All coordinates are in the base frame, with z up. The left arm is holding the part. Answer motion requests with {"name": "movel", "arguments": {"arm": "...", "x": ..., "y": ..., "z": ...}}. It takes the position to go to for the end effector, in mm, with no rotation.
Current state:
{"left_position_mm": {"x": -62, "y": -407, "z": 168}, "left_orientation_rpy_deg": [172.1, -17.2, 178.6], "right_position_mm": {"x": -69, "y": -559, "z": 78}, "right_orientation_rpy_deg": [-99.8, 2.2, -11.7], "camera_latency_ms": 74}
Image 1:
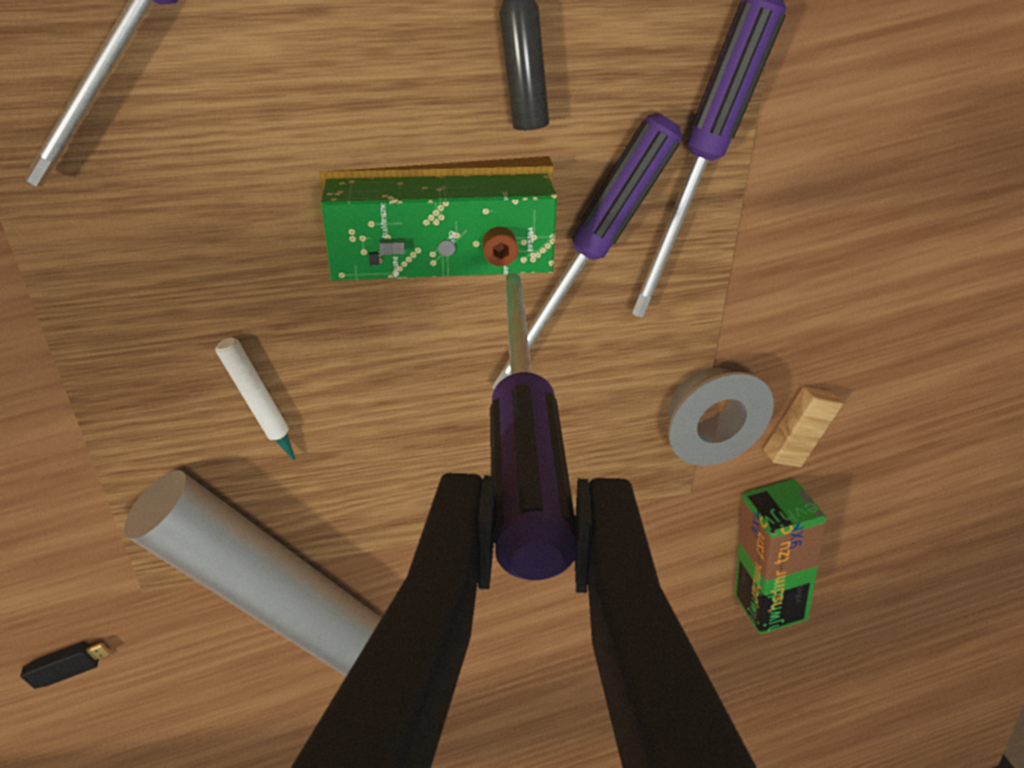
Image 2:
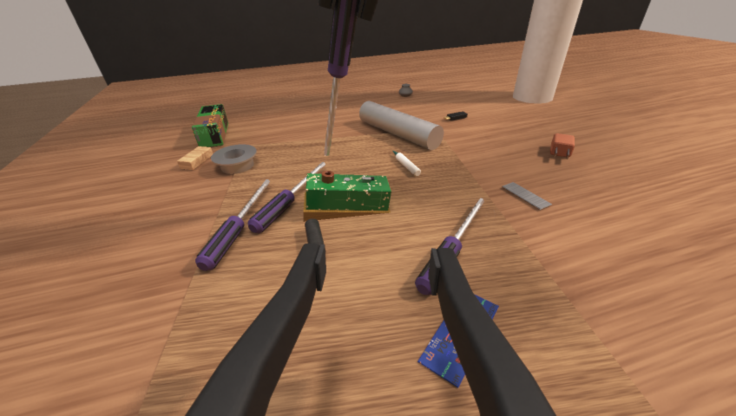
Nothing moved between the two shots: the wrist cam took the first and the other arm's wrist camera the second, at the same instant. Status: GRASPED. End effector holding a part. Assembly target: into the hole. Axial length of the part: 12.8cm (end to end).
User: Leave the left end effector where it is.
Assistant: {"name": "movel", "arguments": {"arm": "left", "x": -62, "y": -407, "z": 168}}
